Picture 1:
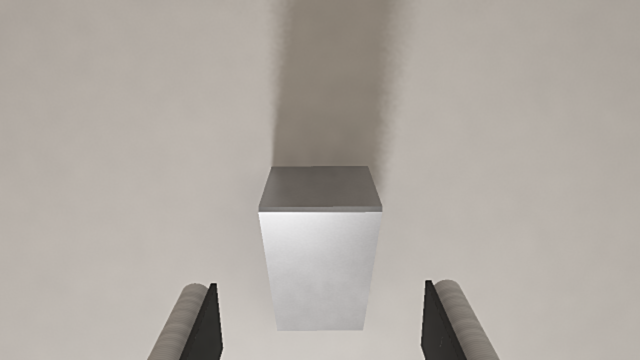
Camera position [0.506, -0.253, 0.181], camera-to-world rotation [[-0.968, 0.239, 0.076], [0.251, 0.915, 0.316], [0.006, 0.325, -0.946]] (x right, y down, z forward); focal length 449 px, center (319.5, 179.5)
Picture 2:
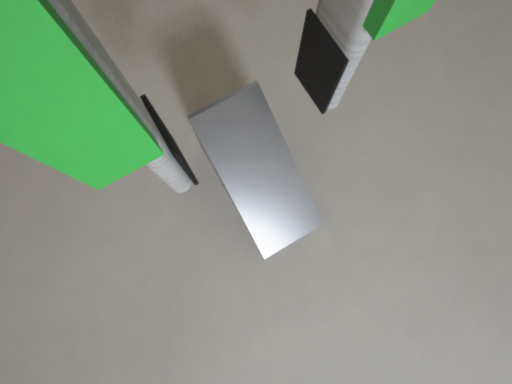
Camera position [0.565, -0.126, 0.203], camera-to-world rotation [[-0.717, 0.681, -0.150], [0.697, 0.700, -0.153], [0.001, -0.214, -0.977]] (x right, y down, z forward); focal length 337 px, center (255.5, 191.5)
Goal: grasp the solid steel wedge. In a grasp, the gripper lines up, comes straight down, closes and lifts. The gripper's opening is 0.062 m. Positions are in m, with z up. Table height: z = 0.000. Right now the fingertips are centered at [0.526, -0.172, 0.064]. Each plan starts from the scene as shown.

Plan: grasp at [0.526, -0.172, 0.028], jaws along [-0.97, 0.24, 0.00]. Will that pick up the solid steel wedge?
Yes.

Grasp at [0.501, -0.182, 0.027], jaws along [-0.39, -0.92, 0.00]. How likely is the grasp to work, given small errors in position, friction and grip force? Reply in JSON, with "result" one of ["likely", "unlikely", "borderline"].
{"result": "unlikely"}

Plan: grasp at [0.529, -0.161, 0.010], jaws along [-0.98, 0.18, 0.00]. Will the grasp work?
Yes.

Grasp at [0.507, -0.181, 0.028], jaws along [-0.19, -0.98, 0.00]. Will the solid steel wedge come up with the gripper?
No

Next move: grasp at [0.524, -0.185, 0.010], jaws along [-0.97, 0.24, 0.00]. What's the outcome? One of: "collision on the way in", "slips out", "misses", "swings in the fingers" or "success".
success

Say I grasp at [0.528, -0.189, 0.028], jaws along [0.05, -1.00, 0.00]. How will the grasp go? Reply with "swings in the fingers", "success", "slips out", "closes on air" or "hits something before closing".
slips out

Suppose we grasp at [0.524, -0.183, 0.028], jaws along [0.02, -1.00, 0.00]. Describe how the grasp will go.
It slips out of the fingers as they lift.

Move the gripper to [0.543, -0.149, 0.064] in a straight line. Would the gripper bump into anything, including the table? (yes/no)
no

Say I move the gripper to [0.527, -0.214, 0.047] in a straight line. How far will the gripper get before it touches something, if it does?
All the way

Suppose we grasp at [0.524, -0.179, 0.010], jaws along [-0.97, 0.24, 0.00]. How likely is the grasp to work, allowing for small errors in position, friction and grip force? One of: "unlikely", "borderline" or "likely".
likely
